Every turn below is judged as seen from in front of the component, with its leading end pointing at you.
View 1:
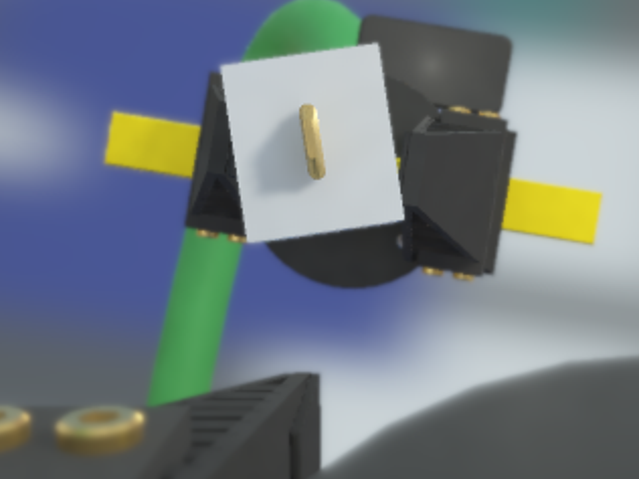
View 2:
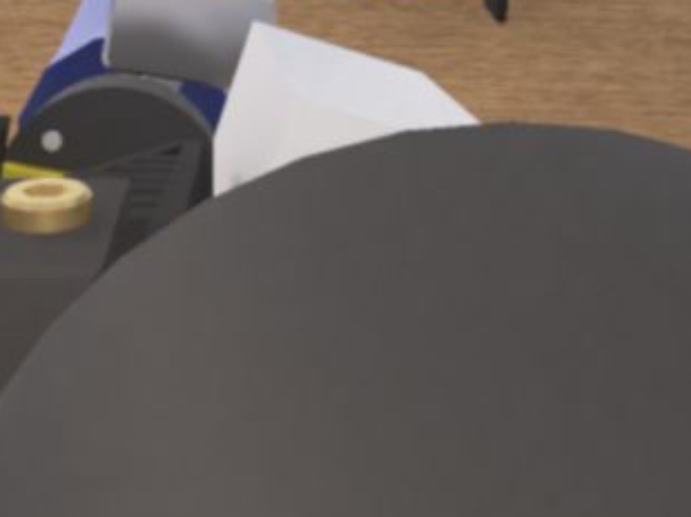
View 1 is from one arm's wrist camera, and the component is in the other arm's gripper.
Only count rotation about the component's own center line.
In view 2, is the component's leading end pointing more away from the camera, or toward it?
away
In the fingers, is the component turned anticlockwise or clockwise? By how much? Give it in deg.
18° anticlockwise
